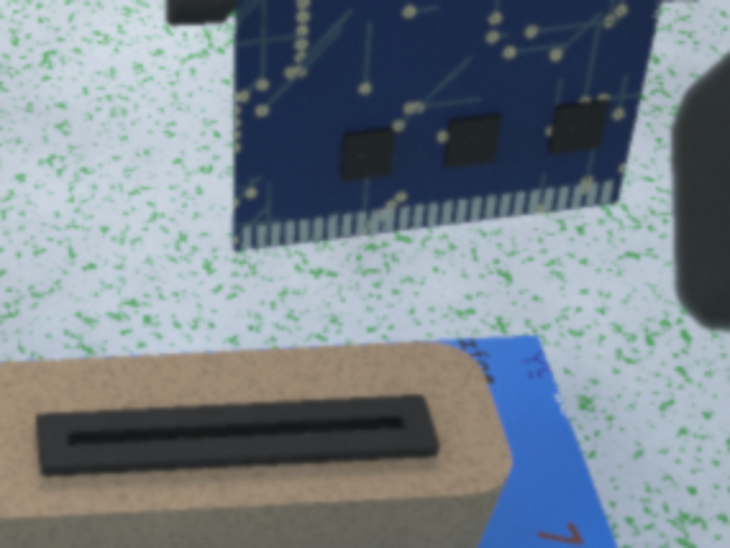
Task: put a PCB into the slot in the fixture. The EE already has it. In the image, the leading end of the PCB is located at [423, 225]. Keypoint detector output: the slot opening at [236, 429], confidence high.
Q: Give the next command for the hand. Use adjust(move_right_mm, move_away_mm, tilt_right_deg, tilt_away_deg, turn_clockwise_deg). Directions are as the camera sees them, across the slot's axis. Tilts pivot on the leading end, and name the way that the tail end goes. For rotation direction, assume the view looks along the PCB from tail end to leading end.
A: adjust(-19.9, -9.4, 8, -6, 0)

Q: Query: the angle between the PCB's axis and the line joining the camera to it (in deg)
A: 57 deg

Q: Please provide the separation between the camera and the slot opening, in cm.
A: 24.9 cm

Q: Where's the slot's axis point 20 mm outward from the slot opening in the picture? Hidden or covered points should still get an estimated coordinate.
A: [252, 341]

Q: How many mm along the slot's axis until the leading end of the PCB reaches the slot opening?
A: 39.5 mm

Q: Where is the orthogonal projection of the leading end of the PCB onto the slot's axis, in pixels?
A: [271, 242]

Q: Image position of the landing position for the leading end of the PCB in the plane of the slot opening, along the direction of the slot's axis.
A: [368, 413]
